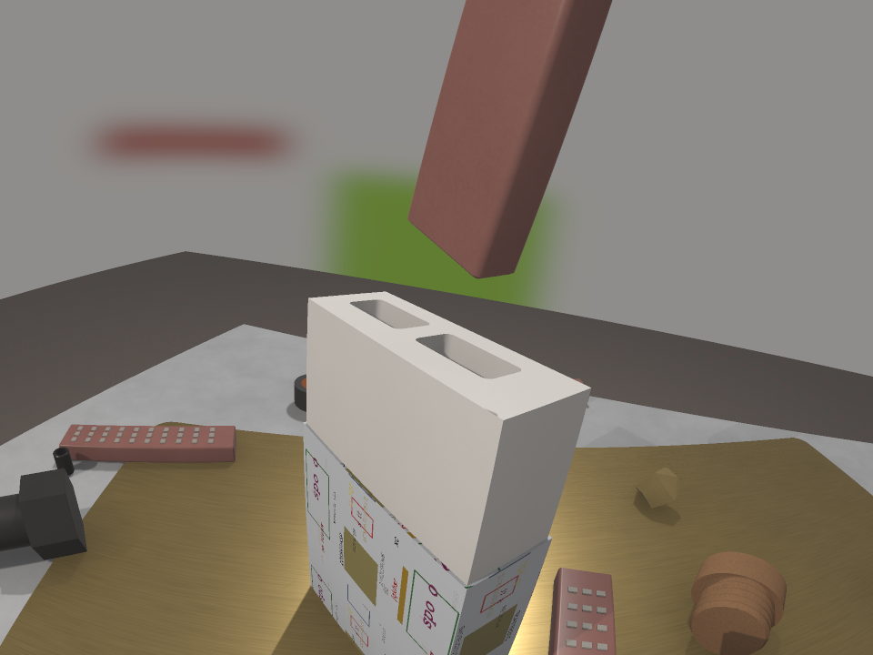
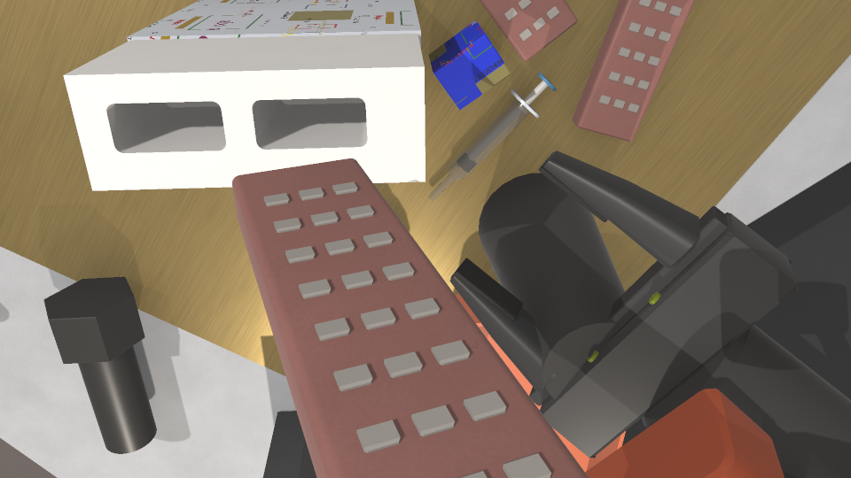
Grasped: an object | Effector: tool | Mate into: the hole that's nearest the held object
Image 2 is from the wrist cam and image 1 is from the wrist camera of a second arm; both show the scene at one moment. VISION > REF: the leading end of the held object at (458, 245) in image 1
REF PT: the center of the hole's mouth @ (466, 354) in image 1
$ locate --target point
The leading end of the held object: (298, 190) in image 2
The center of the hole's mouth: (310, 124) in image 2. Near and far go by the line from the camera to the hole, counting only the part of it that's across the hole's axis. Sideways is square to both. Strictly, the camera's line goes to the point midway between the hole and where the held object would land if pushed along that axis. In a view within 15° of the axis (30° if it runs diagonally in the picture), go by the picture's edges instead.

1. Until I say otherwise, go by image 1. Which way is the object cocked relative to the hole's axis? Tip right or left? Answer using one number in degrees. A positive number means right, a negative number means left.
-10
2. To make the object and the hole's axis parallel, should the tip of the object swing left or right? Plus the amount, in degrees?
right, 10 degrees
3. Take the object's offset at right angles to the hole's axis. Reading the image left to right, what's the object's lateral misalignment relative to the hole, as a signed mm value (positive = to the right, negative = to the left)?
-6 mm
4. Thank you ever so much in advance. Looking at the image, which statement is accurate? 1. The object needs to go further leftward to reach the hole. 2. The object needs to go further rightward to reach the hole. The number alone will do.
2
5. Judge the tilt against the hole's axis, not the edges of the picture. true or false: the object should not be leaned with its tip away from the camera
true
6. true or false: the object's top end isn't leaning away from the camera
true
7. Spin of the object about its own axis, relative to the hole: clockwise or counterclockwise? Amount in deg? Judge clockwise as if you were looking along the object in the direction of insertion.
0 degrees
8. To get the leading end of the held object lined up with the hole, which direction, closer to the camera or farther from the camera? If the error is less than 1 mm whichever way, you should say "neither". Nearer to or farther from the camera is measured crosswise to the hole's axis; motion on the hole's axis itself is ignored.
farther
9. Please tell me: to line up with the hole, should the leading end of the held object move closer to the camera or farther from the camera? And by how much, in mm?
farther, 5 mm
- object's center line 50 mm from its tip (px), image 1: (518, 52)
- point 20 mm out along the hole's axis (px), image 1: (475, 284)
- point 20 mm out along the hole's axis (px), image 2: (302, 147)
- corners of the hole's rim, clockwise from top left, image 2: (251, 100), (365, 97), (367, 146), (257, 149)
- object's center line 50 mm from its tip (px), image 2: (354, 302)
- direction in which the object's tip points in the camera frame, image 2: [-0.35, -0.48, 0.80]
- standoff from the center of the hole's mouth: 30 mm
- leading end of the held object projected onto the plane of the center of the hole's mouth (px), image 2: (311, 149)
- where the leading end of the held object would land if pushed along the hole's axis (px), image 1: (444, 357)
